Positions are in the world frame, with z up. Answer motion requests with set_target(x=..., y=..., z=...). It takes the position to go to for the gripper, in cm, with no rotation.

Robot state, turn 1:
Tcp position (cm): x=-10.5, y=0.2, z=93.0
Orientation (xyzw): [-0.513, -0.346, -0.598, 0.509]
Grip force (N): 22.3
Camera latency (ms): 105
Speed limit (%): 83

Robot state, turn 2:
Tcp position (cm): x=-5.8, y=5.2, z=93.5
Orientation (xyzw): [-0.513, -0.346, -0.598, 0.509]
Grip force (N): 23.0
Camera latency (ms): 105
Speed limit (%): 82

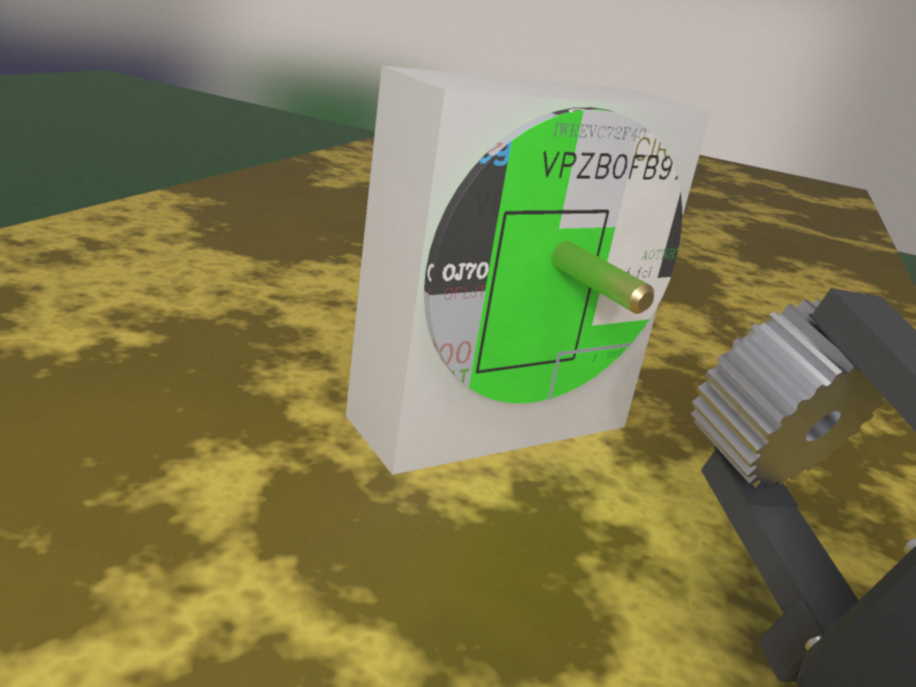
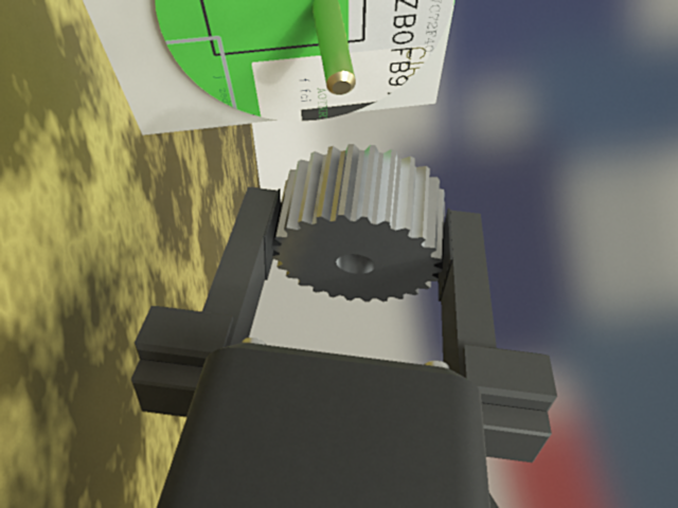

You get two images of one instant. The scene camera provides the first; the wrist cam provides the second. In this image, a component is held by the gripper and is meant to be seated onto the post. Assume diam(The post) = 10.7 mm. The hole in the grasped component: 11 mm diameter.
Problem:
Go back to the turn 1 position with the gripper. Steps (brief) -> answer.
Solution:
Now at x=-5.8, y=5.2, z=93.5
Move by x=-4.7, y=-5.0, z=-0.5
x: -5.8 - 4.7 = -10.5
y: 5.2 - 5.0 = 0.2
z: 93.5 - 0.5 = 93.0
=> set_target(x=-10.5, y=0.2, z=93.0)

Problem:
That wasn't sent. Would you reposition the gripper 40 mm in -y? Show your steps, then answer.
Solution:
Now at x=-5.8, y=5.2, z=93.5
Move by x=0.0, y=-4.0, z=0.0
x: -5.8 + 0.0 = -5.8
y: 5.2 - 4.0 = 1.2
z: 93.5 + 0.0 = 93.5
=> set_target(x=-5.8, y=1.2, z=93.5)
